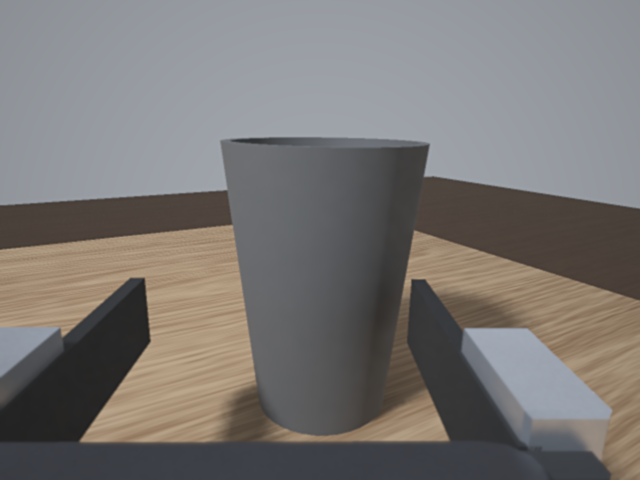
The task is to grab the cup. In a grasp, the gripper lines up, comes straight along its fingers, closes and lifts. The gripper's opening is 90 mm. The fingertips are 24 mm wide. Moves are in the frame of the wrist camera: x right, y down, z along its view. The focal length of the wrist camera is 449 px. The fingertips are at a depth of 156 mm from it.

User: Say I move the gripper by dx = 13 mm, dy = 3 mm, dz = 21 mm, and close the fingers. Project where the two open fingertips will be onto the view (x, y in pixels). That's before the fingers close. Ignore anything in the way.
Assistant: [201, 310] and [431, 310]

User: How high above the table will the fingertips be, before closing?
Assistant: 44 mm

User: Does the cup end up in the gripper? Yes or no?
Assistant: Yes

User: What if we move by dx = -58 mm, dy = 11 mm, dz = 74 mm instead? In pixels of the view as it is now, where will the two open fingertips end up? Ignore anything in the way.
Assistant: [90, 309] and [267, 310]

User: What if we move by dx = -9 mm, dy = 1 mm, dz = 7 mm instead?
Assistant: [131, 308] and [380, 309]

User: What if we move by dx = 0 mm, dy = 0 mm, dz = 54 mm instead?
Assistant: [192, 291] and [386, 292]
